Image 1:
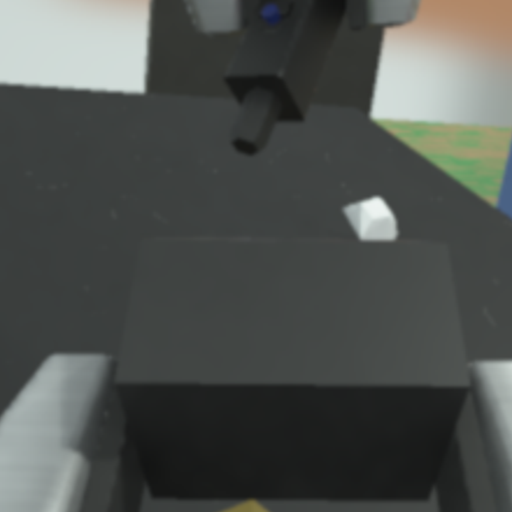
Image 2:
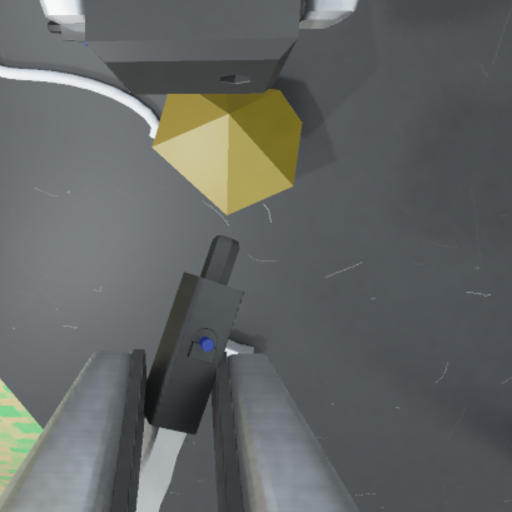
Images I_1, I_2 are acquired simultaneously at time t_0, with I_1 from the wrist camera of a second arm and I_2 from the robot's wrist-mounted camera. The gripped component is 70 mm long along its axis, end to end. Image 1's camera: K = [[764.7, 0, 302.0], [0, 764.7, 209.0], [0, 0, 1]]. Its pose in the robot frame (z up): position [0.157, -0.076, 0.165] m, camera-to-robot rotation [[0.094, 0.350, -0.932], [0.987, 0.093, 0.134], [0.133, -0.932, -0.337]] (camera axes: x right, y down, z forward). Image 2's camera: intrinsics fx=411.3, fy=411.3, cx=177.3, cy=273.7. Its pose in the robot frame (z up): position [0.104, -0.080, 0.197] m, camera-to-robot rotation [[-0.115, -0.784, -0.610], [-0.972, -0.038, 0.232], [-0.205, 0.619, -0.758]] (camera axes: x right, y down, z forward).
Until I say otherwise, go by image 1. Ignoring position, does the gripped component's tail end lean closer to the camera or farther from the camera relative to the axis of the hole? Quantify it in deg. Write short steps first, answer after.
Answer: Leading end at (244, 147)
20 mm back along its center line: (293, 31)
If it were straight, that would be at (251, 50)
The difference has a component of 28.2 px closer to the camera
At about 6.0 px/mm, that's 28.2 / 6.0 = 4.7 mm
Its tail end leans asin(4.7 / 20) = 14° that way, so its leading end points farther from the camera
Final answer: Closer, 14°
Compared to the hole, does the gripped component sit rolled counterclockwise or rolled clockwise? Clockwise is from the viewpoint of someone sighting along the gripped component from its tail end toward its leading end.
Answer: Clockwise
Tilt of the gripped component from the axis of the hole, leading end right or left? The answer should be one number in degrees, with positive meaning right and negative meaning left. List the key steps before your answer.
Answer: Leading end at (244, 147)
20 mm back along its center line: (293, 31)
If it were straight, that would be at (251, 50)
The difference has a component of 38.8 px right
At about 7.2 px/mm, that's 38.8 / 7.2 = 5.4 mm
Its tail end leans asin(5.4 / 20) = 16° that way, so its leading end points left
Final answer: -16
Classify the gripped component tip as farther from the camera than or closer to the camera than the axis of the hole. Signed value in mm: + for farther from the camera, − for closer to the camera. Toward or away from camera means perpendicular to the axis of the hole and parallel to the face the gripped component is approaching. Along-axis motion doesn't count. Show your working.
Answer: Image 1: leading end at (244, 147), hole at (230, 298)
Image 2: leading end at (227, 238), hole at (235, 79)
Let g be the gap along the axis, d the offset away from image 1's camera, and s the offset to the right in image 1
s ≈ 0.4 mm
In image 1 it looks 18.7 mm out along the axis: 0.81 g - 0.58 d = 18.7
In image 2 it looks 24.3 mm out along the axis: 0.97 g + 0.24 d + 0.01 s = 24.3
Solving: g = 24.5 mm, d = 2.0 mm
Final answer: 2.0
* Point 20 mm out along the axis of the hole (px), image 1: (240, 159)
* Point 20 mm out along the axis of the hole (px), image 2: (230, 211)
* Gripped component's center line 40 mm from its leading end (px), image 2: (152, 461)
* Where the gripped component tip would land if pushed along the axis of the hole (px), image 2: (233, 83)
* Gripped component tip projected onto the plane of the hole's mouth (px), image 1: (232, 310)
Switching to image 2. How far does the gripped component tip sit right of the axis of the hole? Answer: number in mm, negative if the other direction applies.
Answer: -0.2
